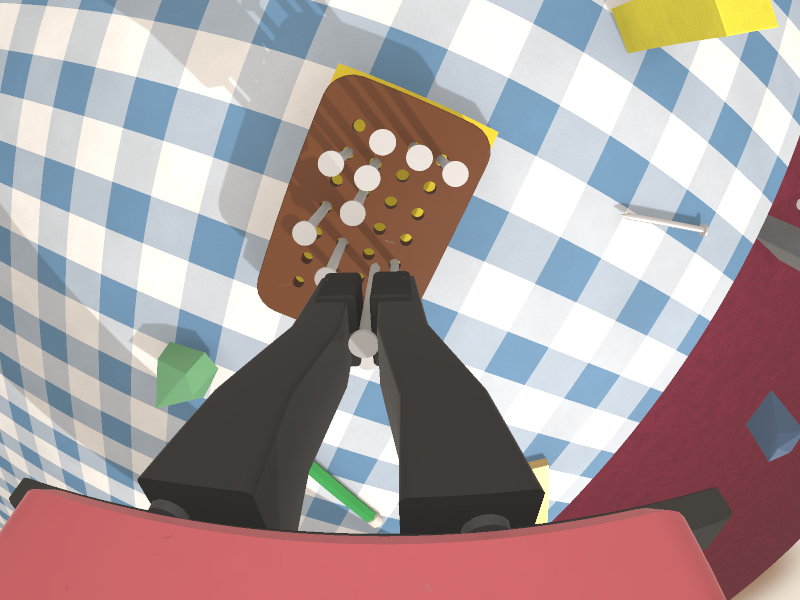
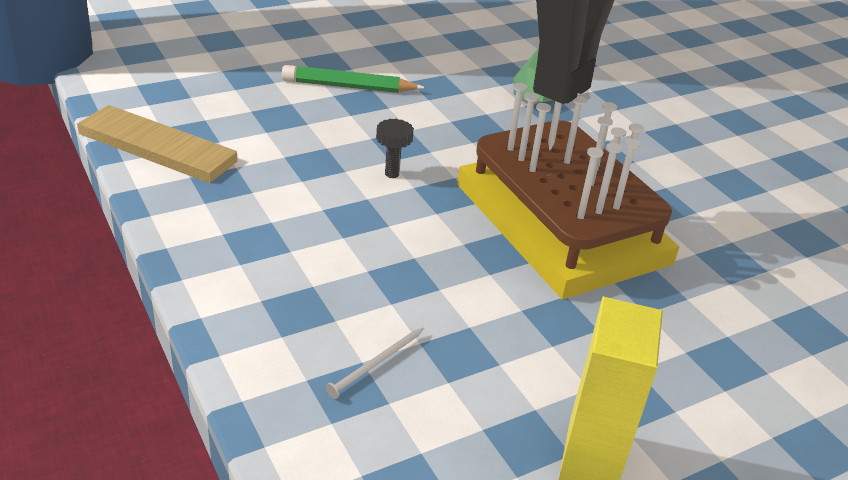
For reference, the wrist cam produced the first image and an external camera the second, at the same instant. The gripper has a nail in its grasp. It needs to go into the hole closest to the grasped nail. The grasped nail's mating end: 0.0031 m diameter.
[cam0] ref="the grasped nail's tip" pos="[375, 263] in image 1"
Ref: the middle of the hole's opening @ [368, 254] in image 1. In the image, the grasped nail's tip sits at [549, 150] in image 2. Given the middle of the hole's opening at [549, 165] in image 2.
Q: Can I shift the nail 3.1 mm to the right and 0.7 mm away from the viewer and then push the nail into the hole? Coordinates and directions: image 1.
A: Not yet. That move goes the wrong way. Shift the nail 3.1 mm to the left and 0.7 mm away from the viewer. Then slide it straight in.
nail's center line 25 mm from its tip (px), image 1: [371, 293]
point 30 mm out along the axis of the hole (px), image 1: [361, 285]
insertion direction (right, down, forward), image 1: [0.00, -0.41, 0.91]
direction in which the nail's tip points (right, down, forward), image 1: [0.00, -0.42, 0.91]
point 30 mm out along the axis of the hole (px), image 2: [560, 112]
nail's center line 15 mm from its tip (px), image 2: [554, 123]
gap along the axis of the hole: 10.1 mm
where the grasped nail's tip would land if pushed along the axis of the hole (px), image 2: [546, 167]
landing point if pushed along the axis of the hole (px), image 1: [377, 253]
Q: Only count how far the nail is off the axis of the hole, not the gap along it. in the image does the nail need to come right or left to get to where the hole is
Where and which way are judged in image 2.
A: right
